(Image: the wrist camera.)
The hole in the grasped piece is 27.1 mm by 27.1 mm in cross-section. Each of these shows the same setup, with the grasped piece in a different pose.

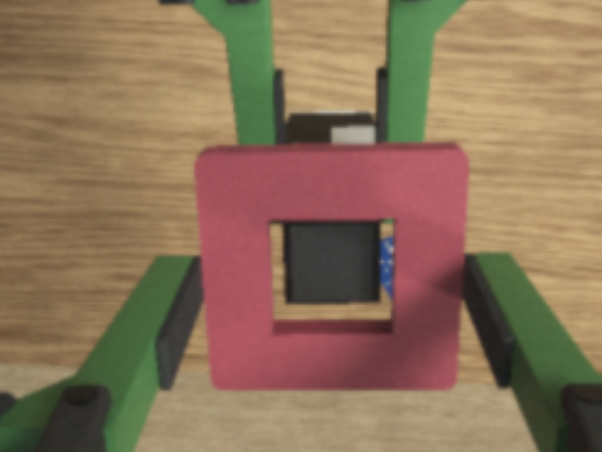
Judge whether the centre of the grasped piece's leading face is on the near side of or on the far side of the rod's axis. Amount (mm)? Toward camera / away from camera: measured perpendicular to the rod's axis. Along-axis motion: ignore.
0.0 mm
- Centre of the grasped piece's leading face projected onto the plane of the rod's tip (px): (331, 263)
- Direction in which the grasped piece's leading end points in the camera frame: [0.03, -0.35, 0.94]

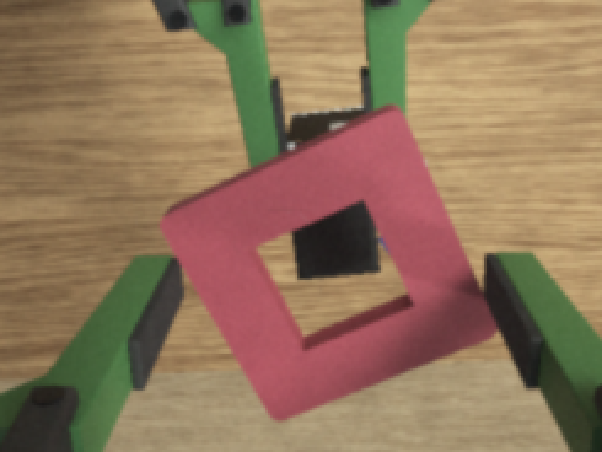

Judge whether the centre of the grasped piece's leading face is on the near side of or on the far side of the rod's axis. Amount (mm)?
Near side, 4.3 mm
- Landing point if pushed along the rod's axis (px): (331, 225)
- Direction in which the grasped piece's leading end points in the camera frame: [0.03, -0.35, 0.94]

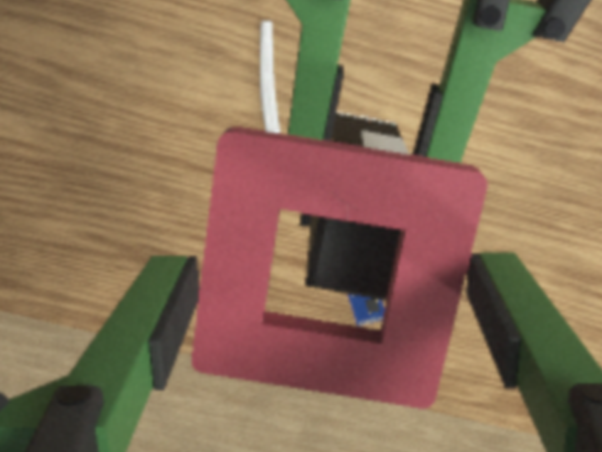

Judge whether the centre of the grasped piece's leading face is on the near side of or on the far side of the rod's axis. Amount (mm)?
Near side, 1.7 mm
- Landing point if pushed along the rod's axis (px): (332, 250)
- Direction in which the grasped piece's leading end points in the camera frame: [0.05, -0.31, 0.95]

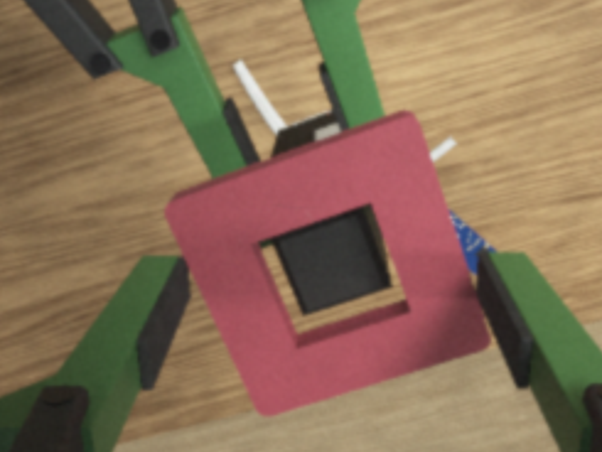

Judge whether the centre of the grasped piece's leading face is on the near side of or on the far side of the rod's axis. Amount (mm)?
Near side, 0.5 mm
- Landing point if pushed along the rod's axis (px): (331, 262)
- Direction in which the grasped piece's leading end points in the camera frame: [0.03, -0.35, 0.94]

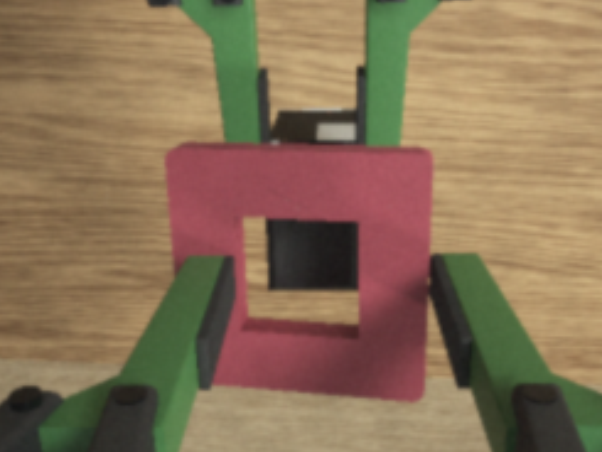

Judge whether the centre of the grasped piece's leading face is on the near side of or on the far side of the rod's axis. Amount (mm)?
Near side, 0.5 mm
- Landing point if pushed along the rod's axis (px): (304, 249)
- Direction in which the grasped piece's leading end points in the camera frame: [0.19, -0.31, 0.93]

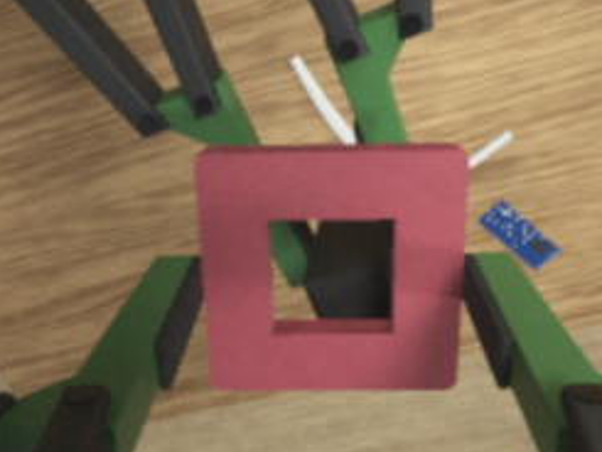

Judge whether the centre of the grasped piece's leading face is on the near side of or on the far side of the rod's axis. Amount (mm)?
Near side, 16.0 mm
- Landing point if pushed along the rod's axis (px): (334, 250)
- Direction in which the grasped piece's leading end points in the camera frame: [0.03, -0.35, 0.94]

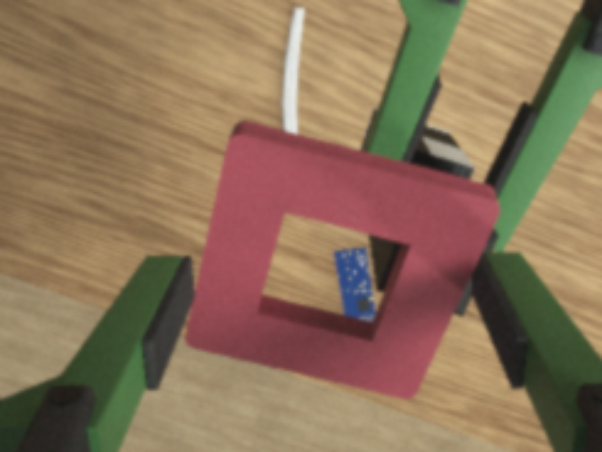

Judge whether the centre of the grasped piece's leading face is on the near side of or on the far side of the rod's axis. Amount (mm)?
Near side, 9.5 mm
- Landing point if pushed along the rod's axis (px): (332, 249)
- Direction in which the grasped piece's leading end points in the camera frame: [0.06, -0.51, 0.86]

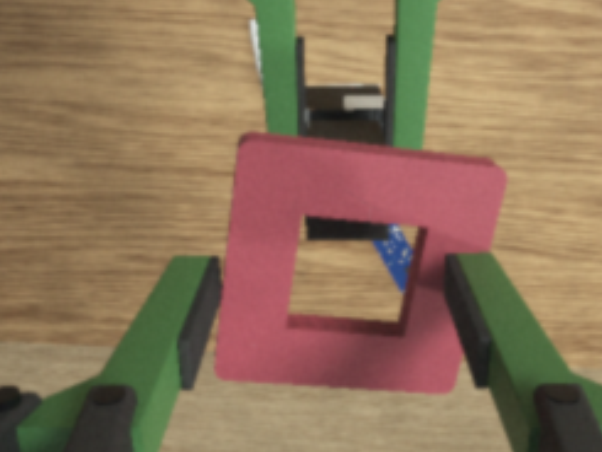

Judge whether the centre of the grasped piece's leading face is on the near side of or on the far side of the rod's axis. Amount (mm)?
Far side, 5.0 mm
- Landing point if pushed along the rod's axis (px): (347, 221)
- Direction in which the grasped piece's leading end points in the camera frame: [-0.09, -0.39, 0.92]
